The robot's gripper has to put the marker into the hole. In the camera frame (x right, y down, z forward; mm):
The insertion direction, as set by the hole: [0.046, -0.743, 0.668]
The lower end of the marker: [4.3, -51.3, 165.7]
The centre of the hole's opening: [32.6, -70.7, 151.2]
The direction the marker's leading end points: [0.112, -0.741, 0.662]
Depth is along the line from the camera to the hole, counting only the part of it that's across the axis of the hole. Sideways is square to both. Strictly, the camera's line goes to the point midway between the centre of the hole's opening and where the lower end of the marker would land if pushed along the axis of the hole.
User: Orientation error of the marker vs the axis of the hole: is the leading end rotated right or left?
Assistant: Right

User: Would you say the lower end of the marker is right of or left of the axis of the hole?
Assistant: Left

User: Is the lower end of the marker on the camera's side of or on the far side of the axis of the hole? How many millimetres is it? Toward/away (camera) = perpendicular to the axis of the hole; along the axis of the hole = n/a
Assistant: 19.4 mm to the far side
